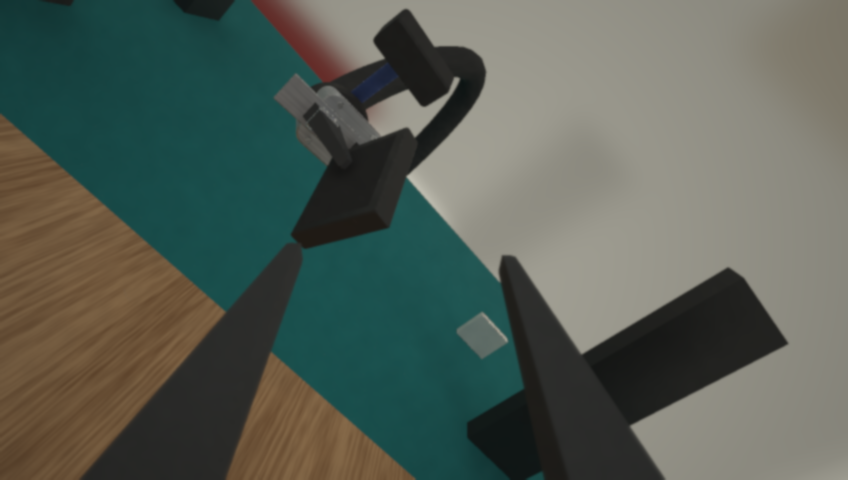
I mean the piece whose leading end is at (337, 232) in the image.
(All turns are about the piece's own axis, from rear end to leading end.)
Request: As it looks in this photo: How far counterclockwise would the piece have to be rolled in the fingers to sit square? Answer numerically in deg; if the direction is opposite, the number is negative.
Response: 13

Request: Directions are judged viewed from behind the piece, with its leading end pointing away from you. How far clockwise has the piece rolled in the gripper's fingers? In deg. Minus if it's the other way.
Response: -13

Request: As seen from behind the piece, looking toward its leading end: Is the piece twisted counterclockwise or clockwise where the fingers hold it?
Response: counterclockwise

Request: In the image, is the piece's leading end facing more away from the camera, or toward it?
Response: toward
